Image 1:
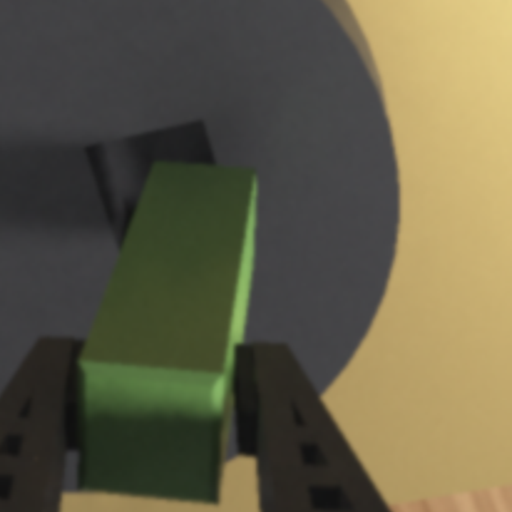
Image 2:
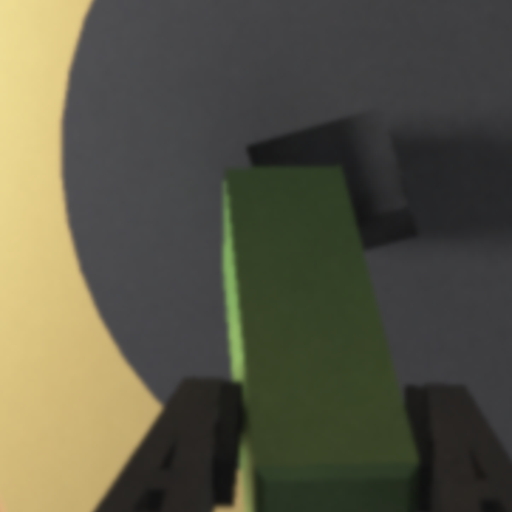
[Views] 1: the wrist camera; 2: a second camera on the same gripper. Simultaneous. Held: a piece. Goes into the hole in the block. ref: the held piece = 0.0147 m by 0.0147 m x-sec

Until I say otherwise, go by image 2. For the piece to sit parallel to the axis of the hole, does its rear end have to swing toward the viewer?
Yes

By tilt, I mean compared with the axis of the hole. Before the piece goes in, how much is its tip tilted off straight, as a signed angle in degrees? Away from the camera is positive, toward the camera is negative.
-8°

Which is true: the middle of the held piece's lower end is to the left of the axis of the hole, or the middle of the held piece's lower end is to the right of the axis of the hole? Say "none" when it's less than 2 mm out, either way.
Left

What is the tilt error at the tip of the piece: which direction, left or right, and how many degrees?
Left, 2°

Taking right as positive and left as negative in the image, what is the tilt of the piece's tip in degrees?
-2°

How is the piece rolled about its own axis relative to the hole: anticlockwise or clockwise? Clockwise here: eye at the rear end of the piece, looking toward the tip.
Clockwise

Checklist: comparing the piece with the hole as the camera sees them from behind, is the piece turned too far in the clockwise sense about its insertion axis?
Yes

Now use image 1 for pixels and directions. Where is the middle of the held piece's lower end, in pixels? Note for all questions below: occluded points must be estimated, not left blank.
(204, 210)

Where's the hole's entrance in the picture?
(160, 187)

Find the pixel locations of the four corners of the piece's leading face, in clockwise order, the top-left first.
(161, 165), (249, 171), (246, 254), (159, 248)

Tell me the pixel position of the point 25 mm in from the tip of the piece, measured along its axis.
(187, 279)

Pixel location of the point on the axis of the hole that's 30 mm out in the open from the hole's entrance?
(144, 291)

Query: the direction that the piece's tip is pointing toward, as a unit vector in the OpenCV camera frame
[0.16, -0.22, 0.96]

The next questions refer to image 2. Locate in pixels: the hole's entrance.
(332, 191)

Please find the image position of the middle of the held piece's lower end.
(281, 216)

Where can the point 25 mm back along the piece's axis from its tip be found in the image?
(297, 314)

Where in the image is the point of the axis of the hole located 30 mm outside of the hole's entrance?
(347, 273)

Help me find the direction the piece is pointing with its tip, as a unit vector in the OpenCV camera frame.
[-0.05, -0.33, 0.94]

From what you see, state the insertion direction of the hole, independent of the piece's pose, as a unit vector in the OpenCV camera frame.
[0.00, -0.21, 0.98]

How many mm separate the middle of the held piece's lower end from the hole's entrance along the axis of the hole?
8.1 mm

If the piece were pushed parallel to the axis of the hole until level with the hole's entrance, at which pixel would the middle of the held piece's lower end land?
(279, 196)

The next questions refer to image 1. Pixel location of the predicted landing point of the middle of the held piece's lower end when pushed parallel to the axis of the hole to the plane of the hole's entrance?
(206, 185)
